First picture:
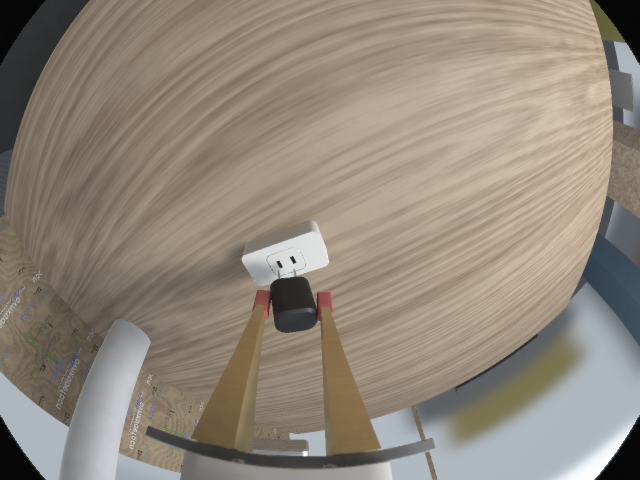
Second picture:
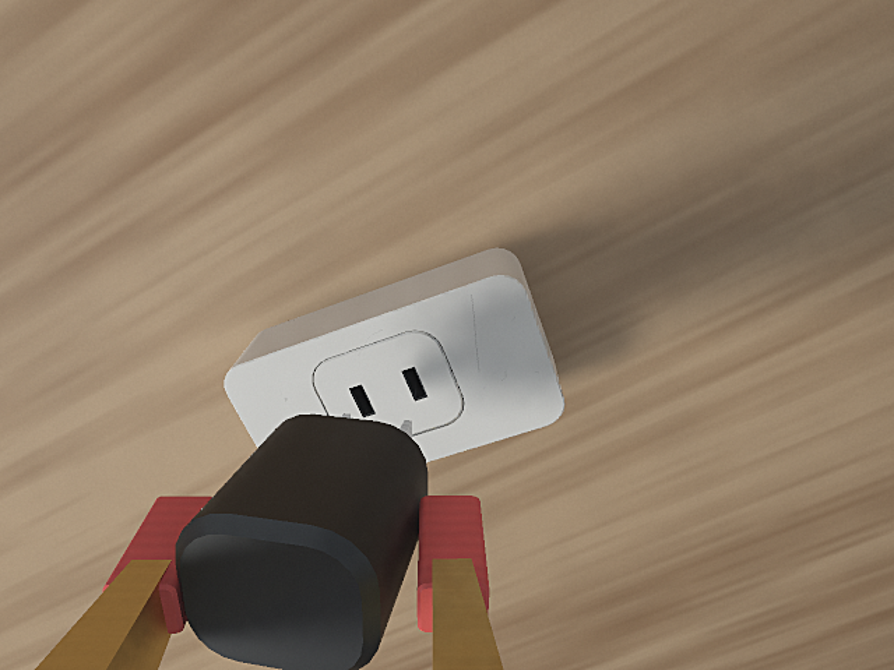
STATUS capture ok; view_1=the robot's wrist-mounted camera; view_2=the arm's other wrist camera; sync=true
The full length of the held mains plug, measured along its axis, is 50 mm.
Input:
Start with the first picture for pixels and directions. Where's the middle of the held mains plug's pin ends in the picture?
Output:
(286, 272)
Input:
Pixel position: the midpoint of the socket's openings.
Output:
(286, 262)
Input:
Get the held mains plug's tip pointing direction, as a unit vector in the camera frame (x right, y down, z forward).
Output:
[-0.24, -0.56, 0.79]
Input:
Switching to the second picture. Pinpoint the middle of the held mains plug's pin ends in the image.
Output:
(378, 430)
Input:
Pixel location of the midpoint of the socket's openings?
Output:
(388, 392)
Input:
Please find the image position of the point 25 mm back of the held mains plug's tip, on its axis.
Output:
(336, 499)
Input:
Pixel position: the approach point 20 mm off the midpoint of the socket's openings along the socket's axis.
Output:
(376, 441)
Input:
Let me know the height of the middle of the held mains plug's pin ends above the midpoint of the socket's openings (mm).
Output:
14.5
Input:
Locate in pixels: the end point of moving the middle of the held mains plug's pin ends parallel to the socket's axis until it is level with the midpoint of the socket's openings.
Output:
(386, 396)
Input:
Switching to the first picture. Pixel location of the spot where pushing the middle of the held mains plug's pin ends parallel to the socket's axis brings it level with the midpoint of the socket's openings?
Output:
(286, 261)
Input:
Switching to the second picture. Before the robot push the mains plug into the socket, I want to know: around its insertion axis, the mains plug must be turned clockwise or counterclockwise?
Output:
Counterclockwise
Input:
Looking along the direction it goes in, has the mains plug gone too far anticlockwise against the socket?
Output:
No
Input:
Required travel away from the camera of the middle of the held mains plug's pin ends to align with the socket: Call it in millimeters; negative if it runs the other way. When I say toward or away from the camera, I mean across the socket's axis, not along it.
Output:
-0.9
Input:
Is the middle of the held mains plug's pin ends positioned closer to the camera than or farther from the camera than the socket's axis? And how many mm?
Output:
0.9 mm farther
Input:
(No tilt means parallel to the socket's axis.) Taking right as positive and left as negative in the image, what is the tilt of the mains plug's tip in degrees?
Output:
9°
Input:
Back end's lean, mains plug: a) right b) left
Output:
b
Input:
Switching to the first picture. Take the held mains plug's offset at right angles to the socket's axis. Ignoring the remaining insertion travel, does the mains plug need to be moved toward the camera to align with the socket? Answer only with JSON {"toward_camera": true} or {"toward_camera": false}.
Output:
{"toward_camera": false}
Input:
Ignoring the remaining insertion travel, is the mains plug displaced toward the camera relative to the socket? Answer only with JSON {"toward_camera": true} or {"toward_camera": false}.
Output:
{"toward_camera": true}
